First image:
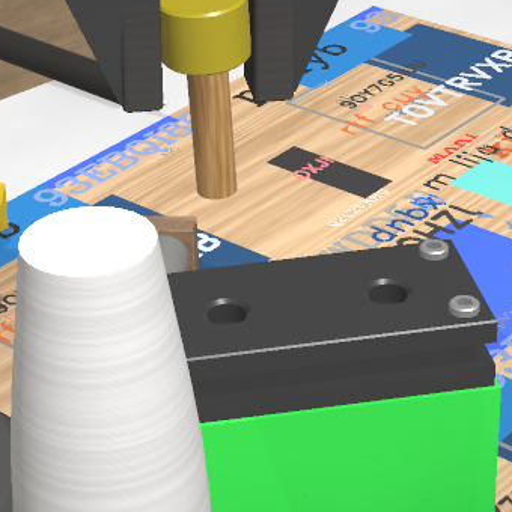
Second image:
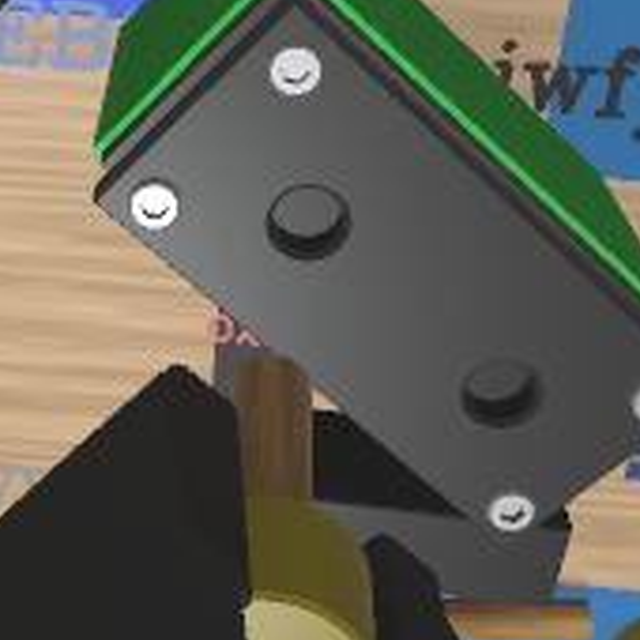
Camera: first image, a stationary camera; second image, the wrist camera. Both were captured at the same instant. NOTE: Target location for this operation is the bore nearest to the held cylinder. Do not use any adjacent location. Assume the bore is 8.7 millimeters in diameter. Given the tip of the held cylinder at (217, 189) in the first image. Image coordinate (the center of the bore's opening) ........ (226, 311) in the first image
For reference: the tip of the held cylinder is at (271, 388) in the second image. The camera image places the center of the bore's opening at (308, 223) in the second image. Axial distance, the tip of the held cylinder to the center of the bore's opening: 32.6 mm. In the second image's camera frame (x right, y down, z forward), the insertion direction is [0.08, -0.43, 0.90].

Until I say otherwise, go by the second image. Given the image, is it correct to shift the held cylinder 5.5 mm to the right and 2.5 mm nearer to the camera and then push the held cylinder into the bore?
No. Swing the held cylinder's tail end 2° to the right, pivoting on its tip. Then make that move, and guide it straight in.
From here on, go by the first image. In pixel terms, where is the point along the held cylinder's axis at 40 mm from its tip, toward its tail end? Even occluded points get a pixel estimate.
(201, 4)
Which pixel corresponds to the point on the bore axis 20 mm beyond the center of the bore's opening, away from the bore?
(223, 229)
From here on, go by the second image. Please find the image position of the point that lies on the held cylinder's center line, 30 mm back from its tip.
(264, 582)
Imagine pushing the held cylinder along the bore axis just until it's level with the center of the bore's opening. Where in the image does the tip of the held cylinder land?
(264, 245)
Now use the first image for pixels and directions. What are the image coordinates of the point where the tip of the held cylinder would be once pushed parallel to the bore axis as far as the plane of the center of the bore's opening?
(223, 326)
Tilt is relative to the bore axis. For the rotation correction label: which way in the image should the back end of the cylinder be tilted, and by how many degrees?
Right, 2°
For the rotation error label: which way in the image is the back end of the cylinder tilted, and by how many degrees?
Left, 2°
